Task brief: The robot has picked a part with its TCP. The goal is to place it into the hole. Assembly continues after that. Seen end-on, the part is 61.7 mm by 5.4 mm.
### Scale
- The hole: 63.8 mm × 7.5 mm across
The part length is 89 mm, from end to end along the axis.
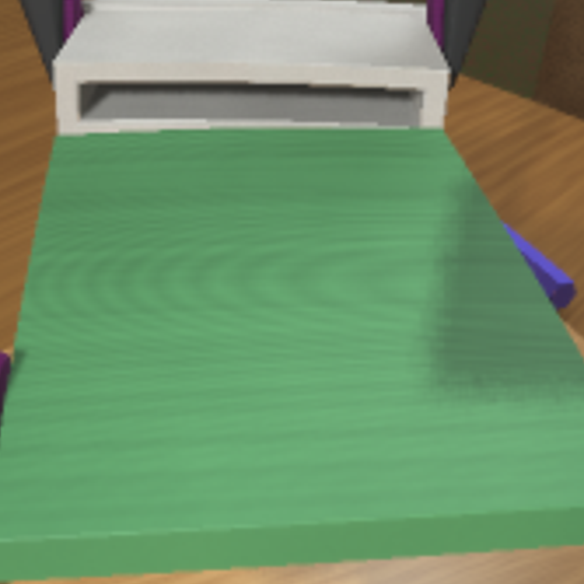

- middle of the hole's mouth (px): (250, 102)
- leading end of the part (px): (251, 142)
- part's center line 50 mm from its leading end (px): (287, 306)
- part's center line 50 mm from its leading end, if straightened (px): (240, 304)
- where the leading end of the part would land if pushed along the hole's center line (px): (255, 86)
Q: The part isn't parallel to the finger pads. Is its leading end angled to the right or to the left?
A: left
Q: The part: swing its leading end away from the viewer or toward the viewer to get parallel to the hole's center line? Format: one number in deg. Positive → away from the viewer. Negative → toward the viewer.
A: 0
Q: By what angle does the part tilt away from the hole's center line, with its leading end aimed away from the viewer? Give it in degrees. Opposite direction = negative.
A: 0
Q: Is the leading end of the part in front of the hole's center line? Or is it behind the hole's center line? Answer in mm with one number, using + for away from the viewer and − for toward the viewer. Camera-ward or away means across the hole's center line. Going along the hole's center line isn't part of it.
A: -3
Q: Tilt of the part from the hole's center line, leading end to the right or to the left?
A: left
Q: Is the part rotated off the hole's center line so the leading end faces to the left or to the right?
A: left
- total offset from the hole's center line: 3 mm
